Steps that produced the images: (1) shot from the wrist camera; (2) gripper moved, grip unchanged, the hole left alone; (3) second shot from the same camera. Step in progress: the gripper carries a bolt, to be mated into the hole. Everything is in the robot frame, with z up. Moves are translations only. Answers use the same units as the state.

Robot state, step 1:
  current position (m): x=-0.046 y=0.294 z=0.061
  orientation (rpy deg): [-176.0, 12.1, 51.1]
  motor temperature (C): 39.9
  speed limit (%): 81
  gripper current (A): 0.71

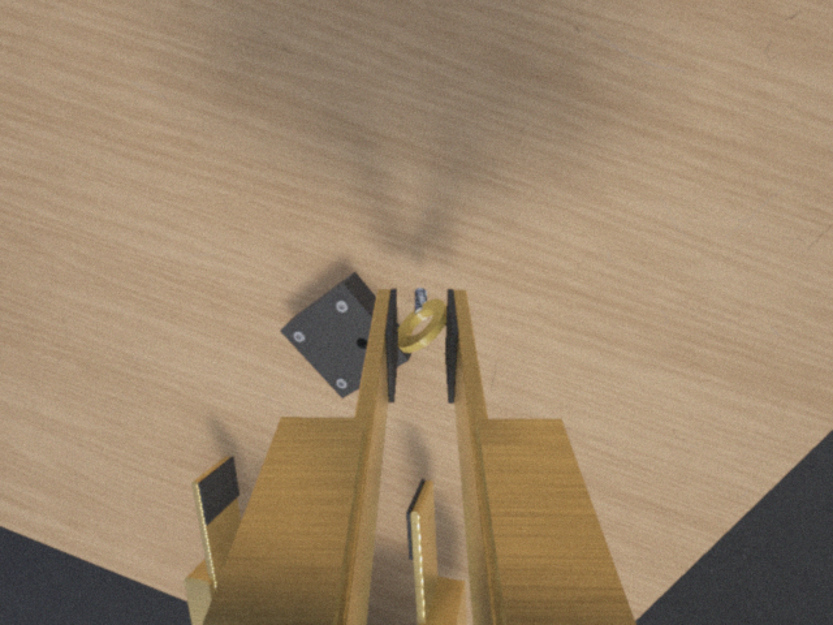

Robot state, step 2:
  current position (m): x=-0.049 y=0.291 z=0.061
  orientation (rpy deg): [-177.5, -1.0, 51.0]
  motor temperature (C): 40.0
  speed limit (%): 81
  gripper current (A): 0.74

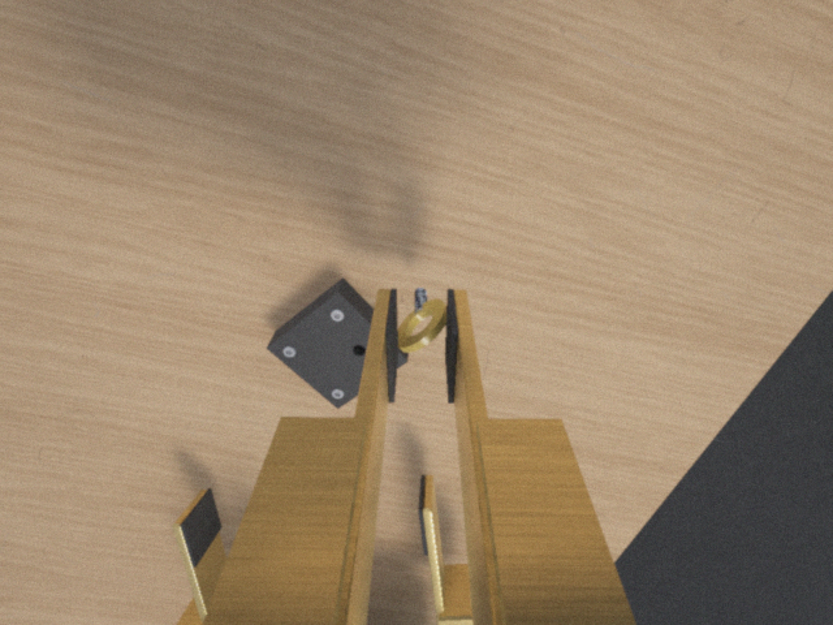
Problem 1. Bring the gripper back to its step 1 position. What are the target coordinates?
x=-0.046 y=0.294 z=0.061
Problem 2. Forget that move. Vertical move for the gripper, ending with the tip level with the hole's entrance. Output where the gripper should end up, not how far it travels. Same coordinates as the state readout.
x=-0.049 y=0.291 z=0.061
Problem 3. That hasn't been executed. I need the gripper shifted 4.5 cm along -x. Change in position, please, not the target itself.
x=-0.045 y=0.000 z=0.000
